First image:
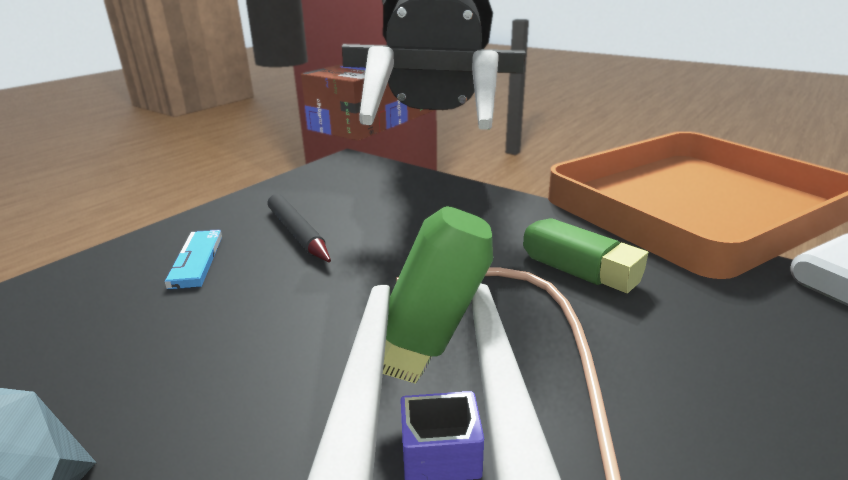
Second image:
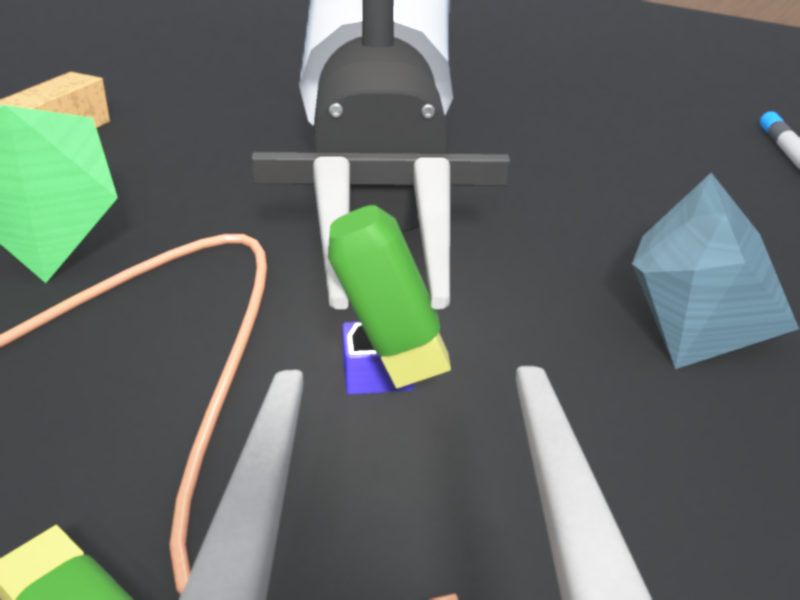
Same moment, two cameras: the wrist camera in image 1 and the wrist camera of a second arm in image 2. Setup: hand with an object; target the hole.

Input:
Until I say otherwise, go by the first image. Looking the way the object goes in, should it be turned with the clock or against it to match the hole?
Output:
Against it
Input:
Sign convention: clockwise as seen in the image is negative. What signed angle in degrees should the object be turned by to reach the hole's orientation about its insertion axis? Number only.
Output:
4
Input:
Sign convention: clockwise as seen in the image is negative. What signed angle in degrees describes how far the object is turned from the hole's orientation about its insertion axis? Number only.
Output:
-4
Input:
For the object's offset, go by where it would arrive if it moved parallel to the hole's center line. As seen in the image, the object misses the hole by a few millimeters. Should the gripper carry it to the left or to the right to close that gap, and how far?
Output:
To the right, 12.4 mm
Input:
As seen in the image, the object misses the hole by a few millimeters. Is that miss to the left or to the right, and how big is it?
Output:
To the left, 12.4 mm
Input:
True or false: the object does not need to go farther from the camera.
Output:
True
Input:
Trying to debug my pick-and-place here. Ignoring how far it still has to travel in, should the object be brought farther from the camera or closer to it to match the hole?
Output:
Closer
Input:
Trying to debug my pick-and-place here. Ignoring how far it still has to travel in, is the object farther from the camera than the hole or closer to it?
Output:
Farther
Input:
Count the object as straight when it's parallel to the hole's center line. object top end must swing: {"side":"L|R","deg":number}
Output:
{"side":"L","deg":23}
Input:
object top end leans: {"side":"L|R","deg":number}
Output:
{"side":"R","deg":23}
